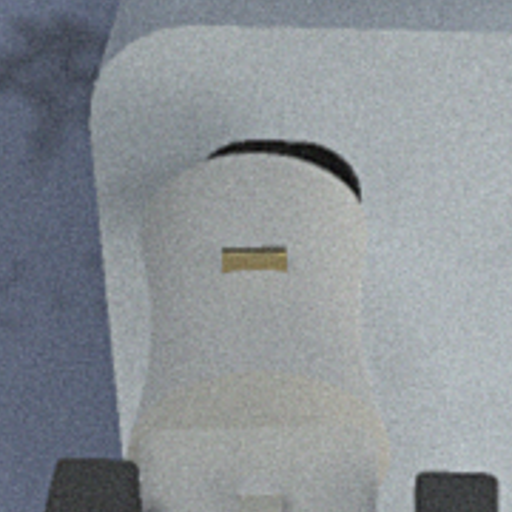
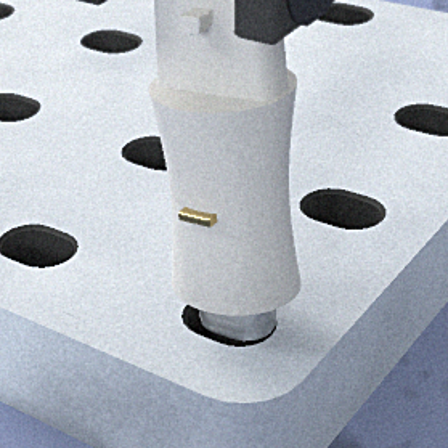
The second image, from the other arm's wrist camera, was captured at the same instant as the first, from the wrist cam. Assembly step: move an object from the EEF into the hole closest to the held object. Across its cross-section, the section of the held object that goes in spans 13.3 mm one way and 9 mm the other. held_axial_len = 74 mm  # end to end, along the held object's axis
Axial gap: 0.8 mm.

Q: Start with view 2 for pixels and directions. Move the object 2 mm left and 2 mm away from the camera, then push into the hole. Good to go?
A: Not yet. Swing the object's rear end 4 deg right and 4 deg toward the camera, pivoting on its tip. Then make that move, and slide it straight in.
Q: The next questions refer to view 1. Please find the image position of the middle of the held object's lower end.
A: (253, 190)
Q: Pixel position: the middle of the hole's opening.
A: (278, 194)
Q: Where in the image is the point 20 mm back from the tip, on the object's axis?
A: (255, 310)
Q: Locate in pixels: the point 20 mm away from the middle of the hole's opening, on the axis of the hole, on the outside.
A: (261, 311)
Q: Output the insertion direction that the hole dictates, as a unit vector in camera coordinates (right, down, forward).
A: [0.04, -0.65, 0.76]
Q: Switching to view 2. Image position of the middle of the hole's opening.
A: (228, 319)
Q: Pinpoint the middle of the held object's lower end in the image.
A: (238, 322)
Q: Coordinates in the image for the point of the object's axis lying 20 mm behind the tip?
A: (230, 215)
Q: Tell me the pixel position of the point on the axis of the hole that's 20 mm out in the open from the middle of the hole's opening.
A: (230, 216)
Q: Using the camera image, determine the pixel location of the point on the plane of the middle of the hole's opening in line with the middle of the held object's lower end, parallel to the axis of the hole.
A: (238, 326)
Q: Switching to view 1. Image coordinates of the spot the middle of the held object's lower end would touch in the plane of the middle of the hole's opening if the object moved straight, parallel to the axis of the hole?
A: (253, 186)
